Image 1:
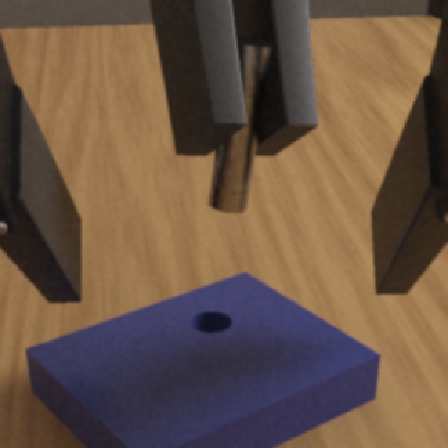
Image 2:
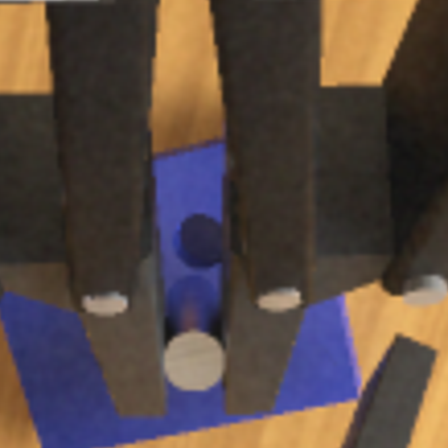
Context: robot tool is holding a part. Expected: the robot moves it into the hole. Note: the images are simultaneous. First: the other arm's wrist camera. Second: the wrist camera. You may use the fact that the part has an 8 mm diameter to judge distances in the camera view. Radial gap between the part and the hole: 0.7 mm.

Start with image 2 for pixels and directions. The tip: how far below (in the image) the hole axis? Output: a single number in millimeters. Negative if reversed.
+3.1
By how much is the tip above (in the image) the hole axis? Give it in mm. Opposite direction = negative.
-3.1
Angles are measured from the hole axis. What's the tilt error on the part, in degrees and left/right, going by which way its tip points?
9° left
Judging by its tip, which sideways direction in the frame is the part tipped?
Left
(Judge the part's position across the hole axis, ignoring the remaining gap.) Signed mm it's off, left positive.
-2.9 mm
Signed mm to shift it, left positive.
2.9 mm
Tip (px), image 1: [227, 205]
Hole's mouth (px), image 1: [211, 322]
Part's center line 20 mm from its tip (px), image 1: [241, 106]
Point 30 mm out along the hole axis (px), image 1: [208, 195]
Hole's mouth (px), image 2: [200, 242]
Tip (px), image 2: [192, 301]
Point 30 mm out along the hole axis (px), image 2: [171, 282]
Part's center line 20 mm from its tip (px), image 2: [193, 337]
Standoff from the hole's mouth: 28.5 mm
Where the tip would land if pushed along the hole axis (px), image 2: [217, 260]
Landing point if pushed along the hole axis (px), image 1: [228, 325]
